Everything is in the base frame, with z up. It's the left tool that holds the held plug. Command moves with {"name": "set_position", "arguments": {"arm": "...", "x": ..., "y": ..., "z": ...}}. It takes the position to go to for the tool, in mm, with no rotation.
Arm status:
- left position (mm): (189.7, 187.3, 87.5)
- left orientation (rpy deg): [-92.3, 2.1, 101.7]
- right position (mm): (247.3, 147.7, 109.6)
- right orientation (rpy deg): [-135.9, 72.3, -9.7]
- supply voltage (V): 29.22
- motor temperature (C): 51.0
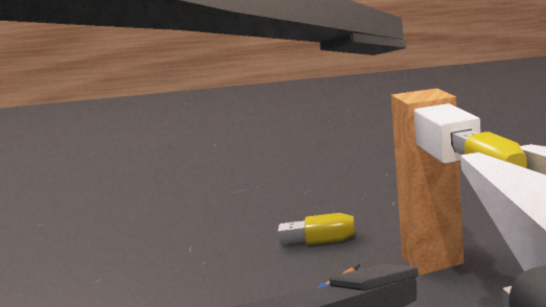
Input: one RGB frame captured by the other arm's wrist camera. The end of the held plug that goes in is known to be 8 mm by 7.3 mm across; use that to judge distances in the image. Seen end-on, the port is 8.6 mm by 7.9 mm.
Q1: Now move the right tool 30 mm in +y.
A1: {"name": "set_position", "arguments": {"arm": "right", "x": 247.3, "y": 177.7, "z": 109.6}}
